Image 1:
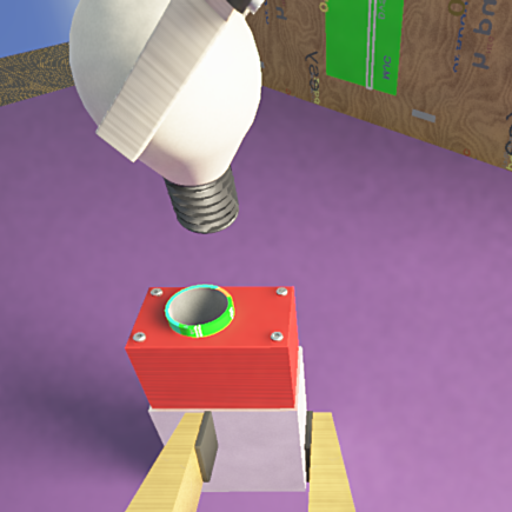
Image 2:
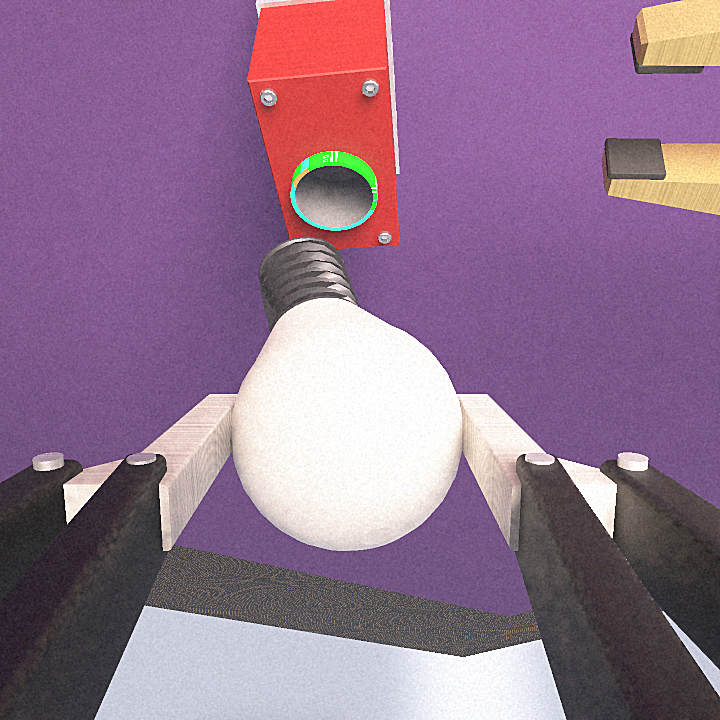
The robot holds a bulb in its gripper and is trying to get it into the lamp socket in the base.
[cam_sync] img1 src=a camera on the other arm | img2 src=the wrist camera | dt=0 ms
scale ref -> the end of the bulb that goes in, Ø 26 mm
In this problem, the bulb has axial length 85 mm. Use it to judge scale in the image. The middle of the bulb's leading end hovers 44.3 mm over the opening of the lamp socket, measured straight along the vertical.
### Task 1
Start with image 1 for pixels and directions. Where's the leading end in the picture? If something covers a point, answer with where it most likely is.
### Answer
(208, 211)
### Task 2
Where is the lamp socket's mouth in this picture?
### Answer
(199, 305)
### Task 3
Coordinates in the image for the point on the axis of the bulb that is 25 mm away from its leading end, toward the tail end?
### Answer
(194, 162)
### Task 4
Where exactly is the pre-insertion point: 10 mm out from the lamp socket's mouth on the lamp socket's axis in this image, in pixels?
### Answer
(194, 288)
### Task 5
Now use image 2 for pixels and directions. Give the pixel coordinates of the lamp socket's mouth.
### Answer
(334, 197)
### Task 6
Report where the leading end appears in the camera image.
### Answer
(300, 268)
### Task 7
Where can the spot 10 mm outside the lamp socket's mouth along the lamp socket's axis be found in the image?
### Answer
(333, 217)
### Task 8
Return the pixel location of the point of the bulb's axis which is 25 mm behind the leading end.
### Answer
(318, 330)
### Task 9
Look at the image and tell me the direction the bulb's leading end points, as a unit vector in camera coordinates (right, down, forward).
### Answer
[-0.25, -0.75, 0.61]
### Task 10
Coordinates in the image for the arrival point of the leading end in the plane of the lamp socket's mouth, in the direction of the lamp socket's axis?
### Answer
(307, 172)
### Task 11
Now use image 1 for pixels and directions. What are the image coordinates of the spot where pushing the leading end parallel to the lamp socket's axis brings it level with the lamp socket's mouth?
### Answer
(226, 295)
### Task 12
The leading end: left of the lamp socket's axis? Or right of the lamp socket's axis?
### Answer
Right
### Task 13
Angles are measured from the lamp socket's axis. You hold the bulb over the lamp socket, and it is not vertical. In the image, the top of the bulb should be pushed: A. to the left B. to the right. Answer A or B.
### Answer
B
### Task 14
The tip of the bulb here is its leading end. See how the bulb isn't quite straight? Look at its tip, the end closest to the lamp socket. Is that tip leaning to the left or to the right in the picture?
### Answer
Right
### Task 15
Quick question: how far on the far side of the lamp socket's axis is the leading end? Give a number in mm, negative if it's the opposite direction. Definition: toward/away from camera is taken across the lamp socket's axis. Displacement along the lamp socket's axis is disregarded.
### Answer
3
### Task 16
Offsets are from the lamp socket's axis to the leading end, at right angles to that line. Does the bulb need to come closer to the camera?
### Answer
Yes.
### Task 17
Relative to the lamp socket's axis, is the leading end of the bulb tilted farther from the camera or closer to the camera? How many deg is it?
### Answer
15 deg farther
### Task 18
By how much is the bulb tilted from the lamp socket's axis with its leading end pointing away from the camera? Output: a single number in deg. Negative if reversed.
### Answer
15
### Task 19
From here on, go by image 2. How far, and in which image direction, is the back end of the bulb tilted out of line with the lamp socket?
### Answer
14° to the right
